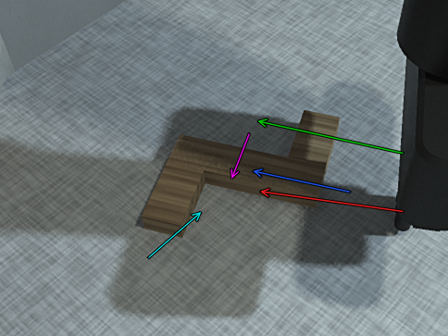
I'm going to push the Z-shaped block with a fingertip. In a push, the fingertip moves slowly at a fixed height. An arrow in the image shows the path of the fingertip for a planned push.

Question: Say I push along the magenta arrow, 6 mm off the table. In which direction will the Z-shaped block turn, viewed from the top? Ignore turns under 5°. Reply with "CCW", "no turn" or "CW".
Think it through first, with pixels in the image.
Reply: The push goes from [249, 133] to [232, 177].
In the image, it goes mostly down.
The center of mass is at [246, 170].
The push's line passes left of the center of mass.
Pushing down, left of the center of mass, turns it counterclockwise.
Answer: CCW
